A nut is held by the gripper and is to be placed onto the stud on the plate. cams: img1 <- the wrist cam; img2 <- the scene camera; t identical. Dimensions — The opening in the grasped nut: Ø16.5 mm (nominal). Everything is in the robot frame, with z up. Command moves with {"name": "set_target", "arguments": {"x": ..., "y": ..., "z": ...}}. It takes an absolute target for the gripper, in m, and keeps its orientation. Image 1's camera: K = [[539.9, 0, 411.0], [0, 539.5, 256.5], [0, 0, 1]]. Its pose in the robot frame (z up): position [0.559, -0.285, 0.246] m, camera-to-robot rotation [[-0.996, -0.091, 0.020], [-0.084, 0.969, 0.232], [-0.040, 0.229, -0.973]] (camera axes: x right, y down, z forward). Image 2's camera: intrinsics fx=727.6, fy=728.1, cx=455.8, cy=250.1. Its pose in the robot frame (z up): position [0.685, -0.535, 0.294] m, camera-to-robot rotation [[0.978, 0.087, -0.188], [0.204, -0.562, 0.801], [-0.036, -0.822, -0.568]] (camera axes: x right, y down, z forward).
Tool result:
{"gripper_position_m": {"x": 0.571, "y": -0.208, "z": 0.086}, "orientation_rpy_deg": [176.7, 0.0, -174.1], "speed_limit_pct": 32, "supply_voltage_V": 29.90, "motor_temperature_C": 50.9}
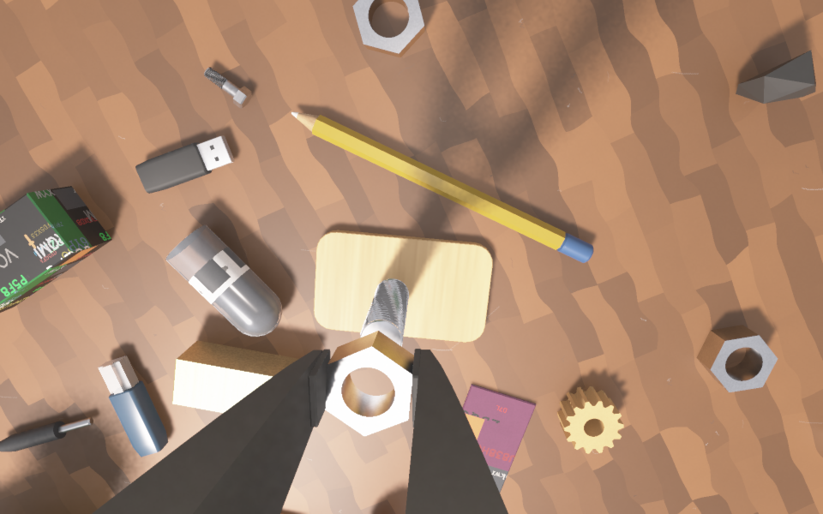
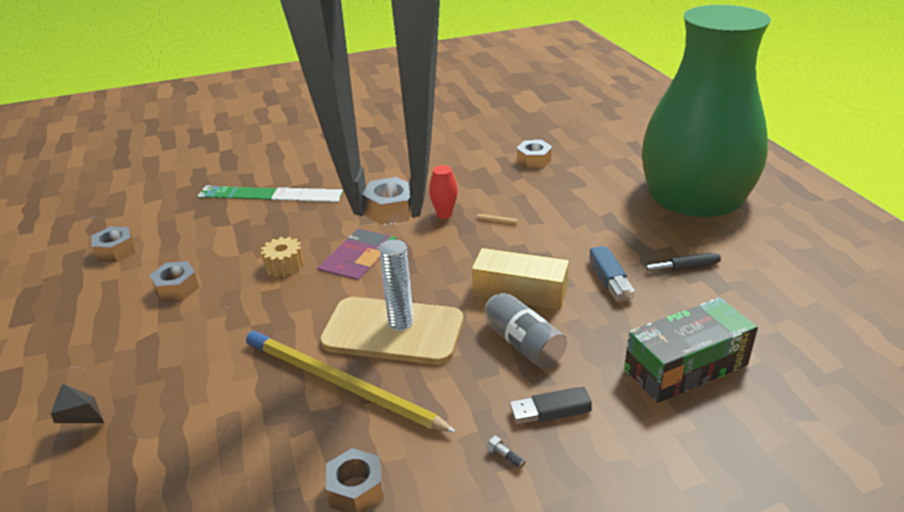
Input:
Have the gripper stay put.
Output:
{"name": "set_target", "arguments": {"x": 0.571, "y": -0.208, "z": 0.086}}
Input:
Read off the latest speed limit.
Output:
32%
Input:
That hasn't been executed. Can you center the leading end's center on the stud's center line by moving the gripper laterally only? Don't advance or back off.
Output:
{"name": "set_target", "arguments": {"x": 0.571, "y": -0.210, "z": 0.086}}
